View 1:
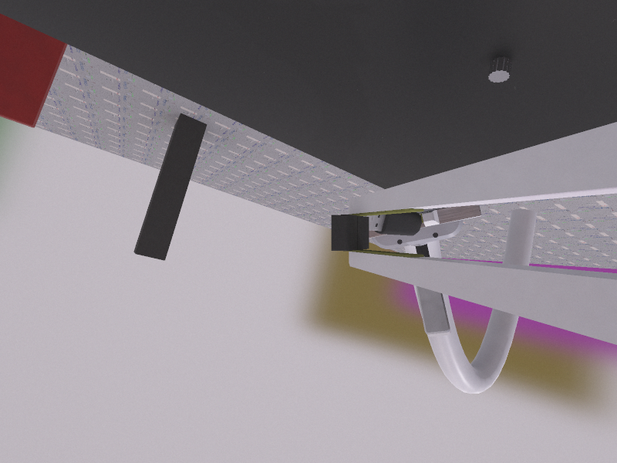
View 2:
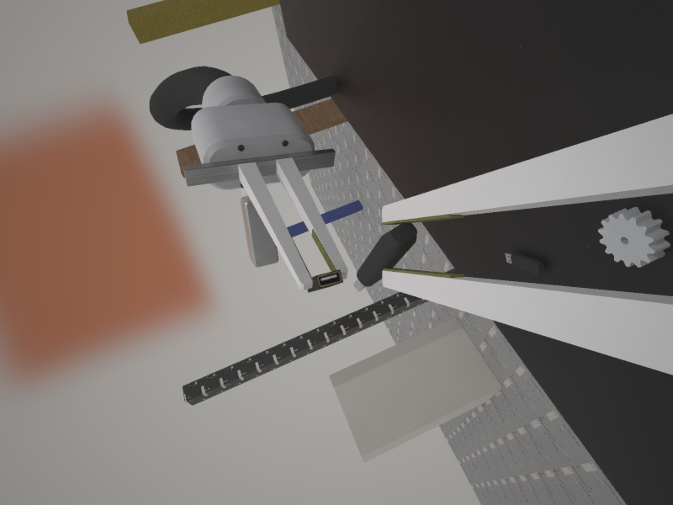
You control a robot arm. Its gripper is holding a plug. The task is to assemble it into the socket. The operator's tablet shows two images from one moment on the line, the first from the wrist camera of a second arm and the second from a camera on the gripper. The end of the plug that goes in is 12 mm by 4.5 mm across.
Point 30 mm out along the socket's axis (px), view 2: [348, 271]
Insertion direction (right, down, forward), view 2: [-0.34, 0.20, 0.92]
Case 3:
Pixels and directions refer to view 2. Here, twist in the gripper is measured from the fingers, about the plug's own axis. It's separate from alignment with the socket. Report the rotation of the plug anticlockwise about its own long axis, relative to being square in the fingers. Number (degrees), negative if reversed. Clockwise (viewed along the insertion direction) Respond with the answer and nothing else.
30.6
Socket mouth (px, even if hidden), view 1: [361, 232]
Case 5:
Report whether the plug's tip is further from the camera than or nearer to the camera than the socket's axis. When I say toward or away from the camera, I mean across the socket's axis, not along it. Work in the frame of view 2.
Further
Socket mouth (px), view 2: [329, 278]
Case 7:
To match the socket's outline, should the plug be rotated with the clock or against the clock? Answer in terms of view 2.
with
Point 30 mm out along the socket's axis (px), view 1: [382, 232]
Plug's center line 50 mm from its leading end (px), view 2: [401, 235]
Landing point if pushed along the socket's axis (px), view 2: [345, 288]
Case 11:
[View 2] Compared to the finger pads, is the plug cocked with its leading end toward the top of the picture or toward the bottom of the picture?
Down
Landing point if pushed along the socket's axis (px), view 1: [347, 216]
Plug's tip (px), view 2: [364, 282]
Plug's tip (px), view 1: [368, 218]
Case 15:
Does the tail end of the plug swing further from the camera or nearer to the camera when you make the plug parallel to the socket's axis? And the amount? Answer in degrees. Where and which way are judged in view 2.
Further, 1.0°
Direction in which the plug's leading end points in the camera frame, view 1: [-0.72, -0.04, -0.69]
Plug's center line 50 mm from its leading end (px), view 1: [414, 223]
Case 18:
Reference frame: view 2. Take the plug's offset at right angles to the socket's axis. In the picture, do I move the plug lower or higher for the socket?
Move it higher in the picture.
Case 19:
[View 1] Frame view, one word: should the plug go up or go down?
down
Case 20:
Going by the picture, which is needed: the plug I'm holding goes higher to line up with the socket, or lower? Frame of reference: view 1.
lower
